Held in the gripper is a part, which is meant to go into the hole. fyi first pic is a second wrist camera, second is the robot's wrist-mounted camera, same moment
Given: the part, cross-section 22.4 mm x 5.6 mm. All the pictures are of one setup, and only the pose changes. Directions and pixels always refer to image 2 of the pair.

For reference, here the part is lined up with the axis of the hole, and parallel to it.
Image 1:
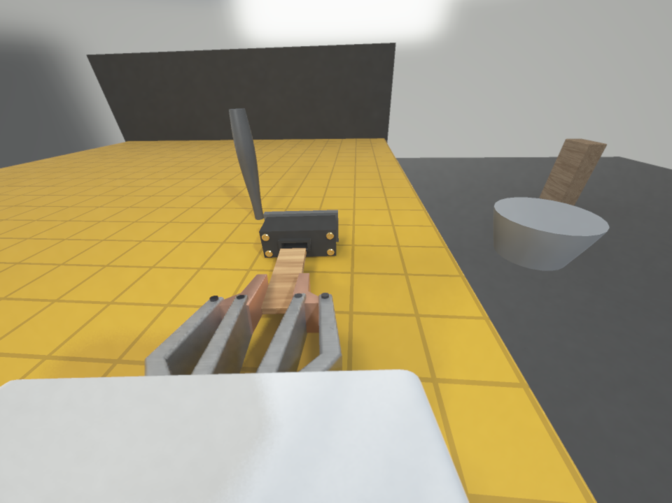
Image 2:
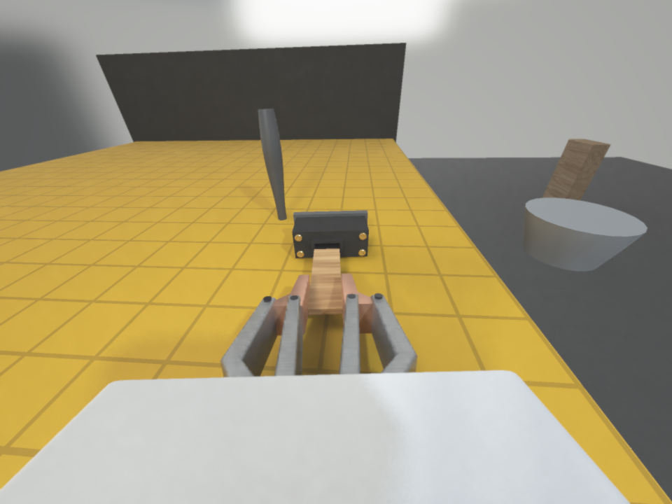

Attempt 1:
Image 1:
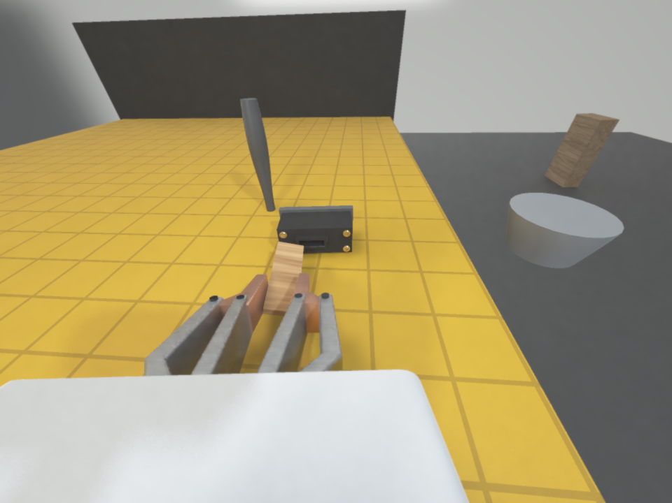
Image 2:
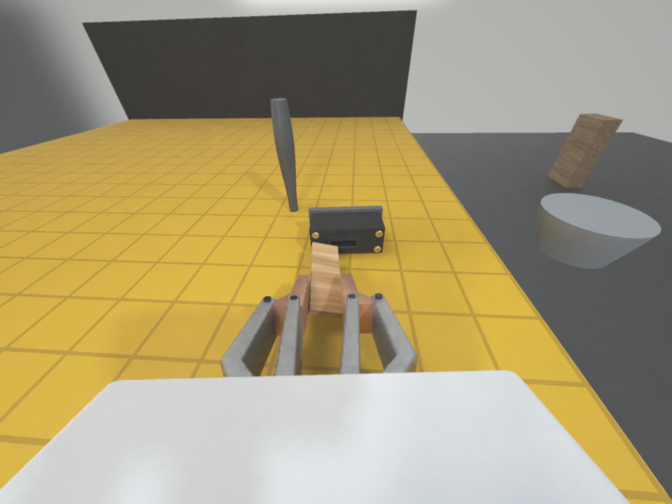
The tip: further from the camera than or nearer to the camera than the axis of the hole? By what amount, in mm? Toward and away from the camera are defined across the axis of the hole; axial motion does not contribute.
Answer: Nearer, 6.6 mm

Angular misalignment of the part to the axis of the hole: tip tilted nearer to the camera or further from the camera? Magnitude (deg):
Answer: Nearer, 1.1 degrees

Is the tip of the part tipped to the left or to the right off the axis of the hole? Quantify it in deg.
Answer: Left, 1.8 degrees

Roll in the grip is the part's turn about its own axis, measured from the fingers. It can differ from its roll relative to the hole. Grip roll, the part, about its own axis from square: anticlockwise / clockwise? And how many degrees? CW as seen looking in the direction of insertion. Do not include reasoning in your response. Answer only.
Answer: Clockwise, 15.6 degrees

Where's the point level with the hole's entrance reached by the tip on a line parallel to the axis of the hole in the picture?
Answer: (324,238)

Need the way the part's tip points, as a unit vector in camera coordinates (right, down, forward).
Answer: [-0.05, -0.63, 0.77]

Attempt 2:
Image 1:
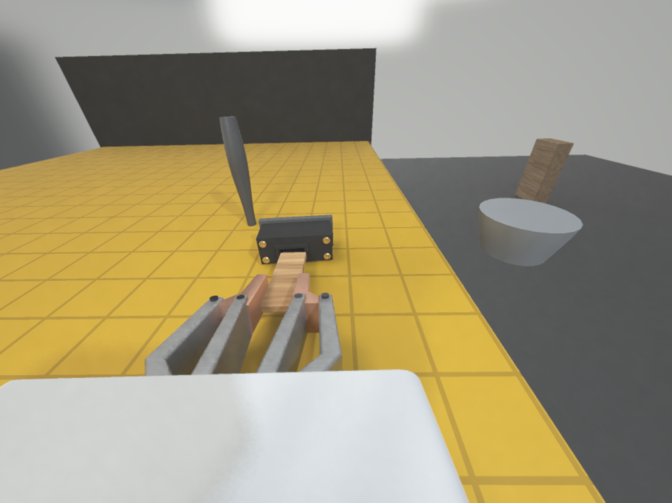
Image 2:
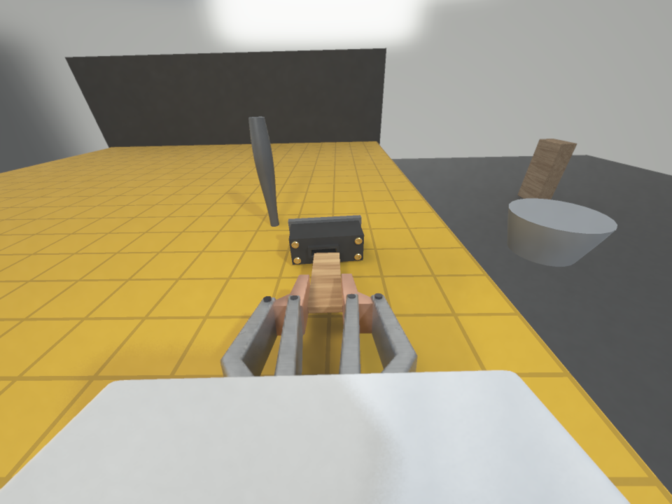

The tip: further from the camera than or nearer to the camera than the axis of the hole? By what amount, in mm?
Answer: Nearer, 2.2 mm

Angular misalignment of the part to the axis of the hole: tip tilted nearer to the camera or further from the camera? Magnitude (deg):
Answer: Further, 4.6 degrees

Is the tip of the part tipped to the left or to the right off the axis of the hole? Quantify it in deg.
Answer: Right, 3.6 degrees

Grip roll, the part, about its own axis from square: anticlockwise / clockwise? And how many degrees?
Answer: Anticlockwise, 0.2 degrees

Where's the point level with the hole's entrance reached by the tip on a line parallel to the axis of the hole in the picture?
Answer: (326,250)

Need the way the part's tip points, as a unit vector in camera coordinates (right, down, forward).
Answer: [-0.02, -0.47, 0.88]

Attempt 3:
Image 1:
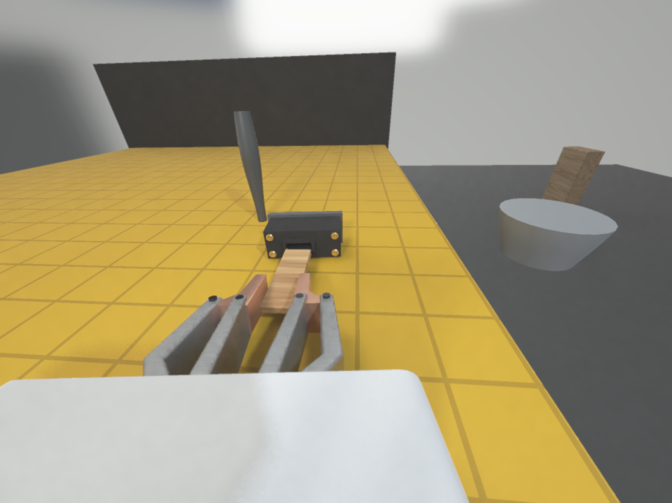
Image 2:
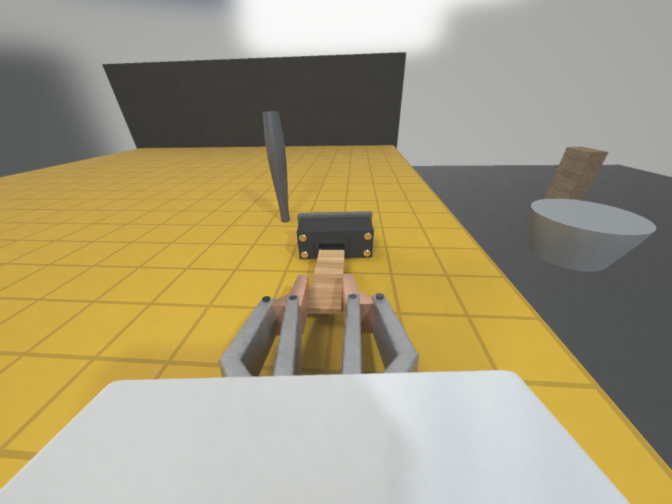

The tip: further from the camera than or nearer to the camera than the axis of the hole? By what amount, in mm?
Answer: Further, 2.1 mm

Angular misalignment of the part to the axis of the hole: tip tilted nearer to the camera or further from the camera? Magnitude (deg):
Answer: Nearer, 0.7 degrees

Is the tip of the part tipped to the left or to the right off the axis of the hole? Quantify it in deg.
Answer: Right, 4.2 degrees

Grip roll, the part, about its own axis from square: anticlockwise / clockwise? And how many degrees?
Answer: Clockwise, 0.2 degrees

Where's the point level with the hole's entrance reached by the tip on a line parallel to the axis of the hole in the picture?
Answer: (331,249)

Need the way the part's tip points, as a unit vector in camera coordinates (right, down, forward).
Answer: [0.06, -0.53, 0.85]

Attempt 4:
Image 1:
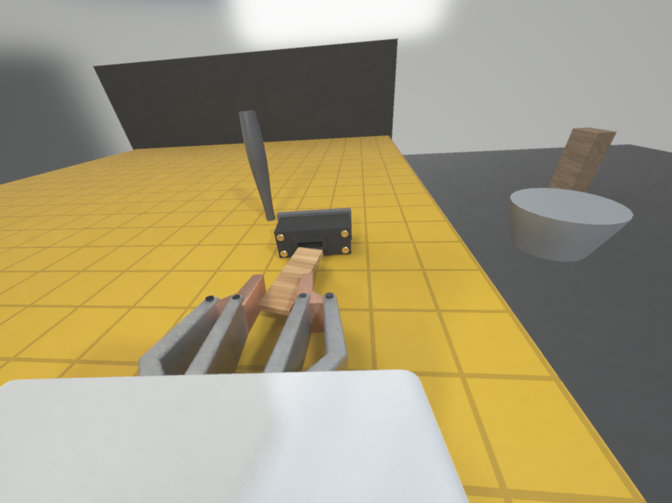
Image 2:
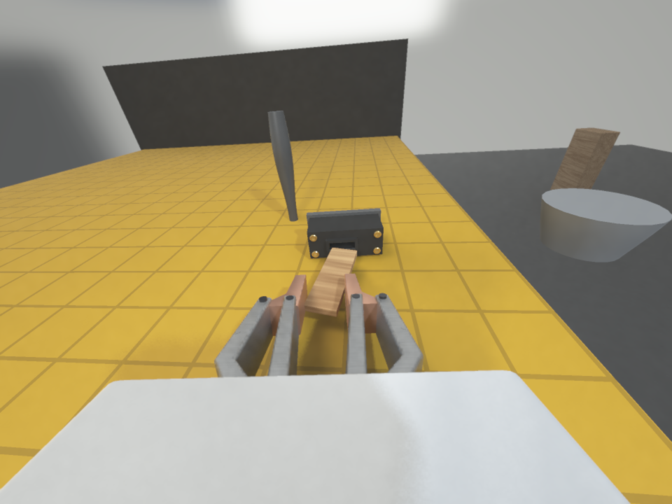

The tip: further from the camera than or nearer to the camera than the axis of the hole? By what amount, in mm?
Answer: Nearer, 0.2 mm

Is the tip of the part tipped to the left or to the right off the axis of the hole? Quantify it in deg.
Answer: Right, 15.4 degrees

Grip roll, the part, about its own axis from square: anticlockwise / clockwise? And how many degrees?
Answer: Anticlockwise, 0.1 degrees

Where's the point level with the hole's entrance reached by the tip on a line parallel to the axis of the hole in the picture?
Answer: (344,245)

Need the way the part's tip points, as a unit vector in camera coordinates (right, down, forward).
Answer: [0.25, -0.54, 0.80]

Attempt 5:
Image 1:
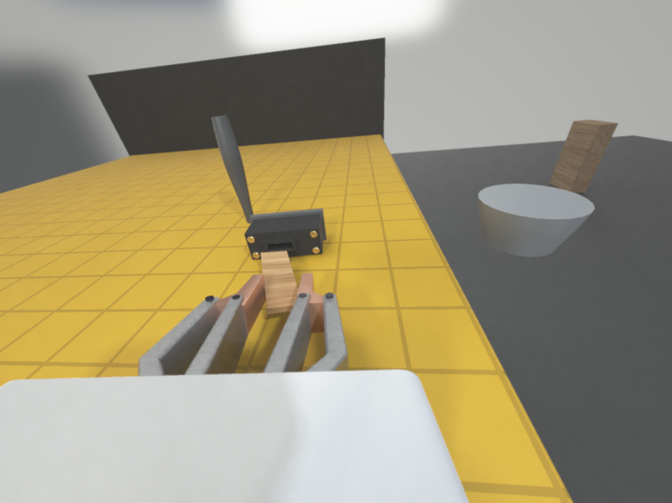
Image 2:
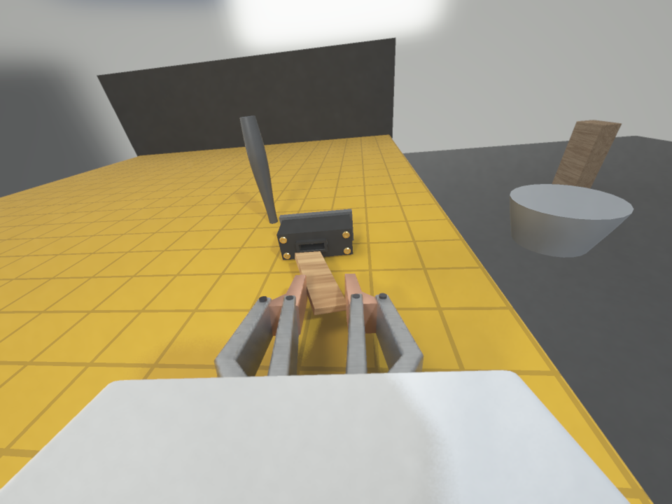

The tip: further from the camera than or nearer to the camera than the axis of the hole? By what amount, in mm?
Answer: Nearer, 0.1 mm

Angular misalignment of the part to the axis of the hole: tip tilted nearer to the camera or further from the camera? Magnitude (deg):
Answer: Further, 5.2 degrees

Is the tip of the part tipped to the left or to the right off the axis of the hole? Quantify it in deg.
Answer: Left, 16.4 degrees

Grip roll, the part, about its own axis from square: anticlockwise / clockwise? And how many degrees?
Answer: Clockwise, 6.9 degrees

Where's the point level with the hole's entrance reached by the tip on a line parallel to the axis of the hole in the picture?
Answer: (308,246)

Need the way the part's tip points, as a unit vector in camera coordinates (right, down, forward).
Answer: [-0.31, -0.49, 0.82]
